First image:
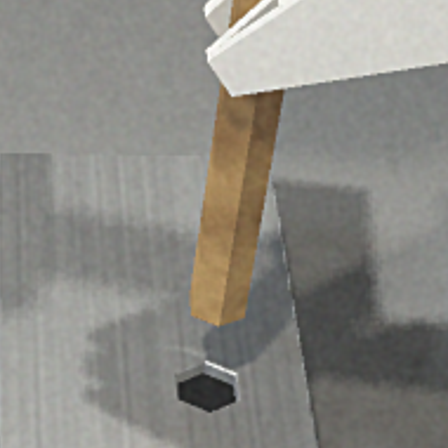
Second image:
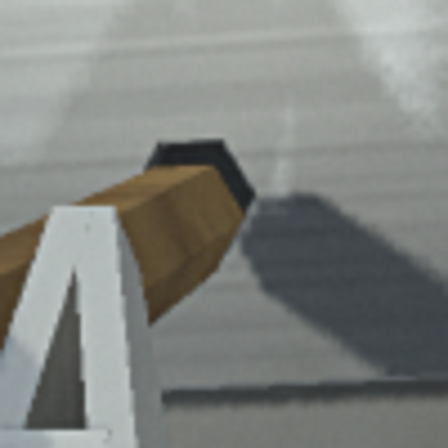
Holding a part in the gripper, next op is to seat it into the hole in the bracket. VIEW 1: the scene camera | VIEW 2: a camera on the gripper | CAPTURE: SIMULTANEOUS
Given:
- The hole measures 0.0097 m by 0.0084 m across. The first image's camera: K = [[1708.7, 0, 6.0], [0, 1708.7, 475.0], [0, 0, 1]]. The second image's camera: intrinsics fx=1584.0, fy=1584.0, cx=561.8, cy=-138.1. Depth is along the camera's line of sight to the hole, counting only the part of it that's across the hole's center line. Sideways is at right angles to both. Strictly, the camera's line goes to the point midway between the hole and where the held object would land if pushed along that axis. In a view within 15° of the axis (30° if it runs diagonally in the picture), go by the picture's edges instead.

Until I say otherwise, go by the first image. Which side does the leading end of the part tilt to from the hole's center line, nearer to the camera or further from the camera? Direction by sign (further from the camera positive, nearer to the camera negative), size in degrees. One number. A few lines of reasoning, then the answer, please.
Leading end at (216, 309)
30 mm back along its center line: (246, 120)
If it were straight, that would be at (245, 133)
The difference has a component of 14.7 px further from the camera
At about 4.94 px/mm, that's 14.7 / 4.94 = 3.0 mm
Its back end leans asin(3.0 / 30) = 6° that way, so its leading end points nearer to the camera
Final answer: -6

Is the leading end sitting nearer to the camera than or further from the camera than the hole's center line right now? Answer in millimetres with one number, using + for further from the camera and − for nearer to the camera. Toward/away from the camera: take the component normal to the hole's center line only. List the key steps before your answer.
The first image: leading end at (216, 309), hole at (207, 386)
The second image: leading end at (185, 219), hole at (192, 198)
Let g be the gap along the axis, d the offset away from the first image's camera, and s the offset to the right in the first image
s ≈ -0.5 mm
In the first image it looks 10.6 mm out along the axis: 0.7 g + 0.71 d = 10.6
In the second image it looks 0.9 mm out along the axis: 0.34 g - 0.83 d + 0.44 s = 0.9
Solving: g = 11.7 mm, d = 3.4 mm
Final answer: 3.4
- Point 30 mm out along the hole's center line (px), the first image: (234, 223)
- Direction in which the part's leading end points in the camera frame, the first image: [-0.04, 0.72, 0.69]
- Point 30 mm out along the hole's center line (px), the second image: (21, 262)
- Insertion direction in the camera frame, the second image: [0.10, 0.09, 0.99]
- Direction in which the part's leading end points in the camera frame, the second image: [0.00, 0.08, 1.00]
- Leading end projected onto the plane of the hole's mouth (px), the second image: (236, 198)
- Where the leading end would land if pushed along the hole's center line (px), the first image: (206, 368)

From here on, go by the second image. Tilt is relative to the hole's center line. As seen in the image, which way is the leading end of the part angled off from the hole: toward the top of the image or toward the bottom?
top

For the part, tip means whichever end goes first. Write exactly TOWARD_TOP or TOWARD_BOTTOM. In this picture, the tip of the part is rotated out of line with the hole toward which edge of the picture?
TOWARD_TOP
